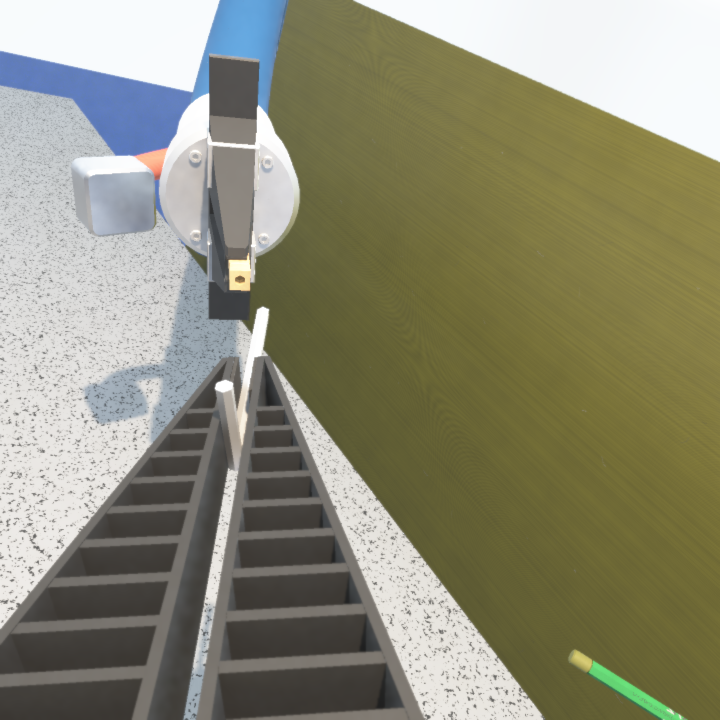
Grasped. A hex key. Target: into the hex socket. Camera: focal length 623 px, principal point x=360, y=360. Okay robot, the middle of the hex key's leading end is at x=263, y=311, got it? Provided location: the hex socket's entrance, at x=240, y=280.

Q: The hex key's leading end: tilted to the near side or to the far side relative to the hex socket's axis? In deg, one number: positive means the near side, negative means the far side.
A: 4

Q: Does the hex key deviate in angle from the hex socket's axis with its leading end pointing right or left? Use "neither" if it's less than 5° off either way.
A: right

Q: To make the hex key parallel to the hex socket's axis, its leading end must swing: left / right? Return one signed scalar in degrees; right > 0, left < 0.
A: -10

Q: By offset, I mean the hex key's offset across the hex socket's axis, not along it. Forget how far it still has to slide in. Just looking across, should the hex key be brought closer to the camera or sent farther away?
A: farther away

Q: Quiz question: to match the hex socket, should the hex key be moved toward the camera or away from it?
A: Away from it

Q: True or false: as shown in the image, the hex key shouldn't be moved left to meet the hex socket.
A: False

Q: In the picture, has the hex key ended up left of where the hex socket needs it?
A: No

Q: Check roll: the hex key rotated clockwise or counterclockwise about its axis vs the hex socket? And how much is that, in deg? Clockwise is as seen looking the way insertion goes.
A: 7° counterclockwise
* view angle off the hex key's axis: 33°
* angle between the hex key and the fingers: 10°
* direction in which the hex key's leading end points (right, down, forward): [-0.02, -0.60, 0.80]
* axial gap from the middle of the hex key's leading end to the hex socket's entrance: 28.4 mm
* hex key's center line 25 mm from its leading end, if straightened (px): x=269, y=359
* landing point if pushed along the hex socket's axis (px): x=257, y=270
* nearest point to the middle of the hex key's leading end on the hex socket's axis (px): x=243, y=323
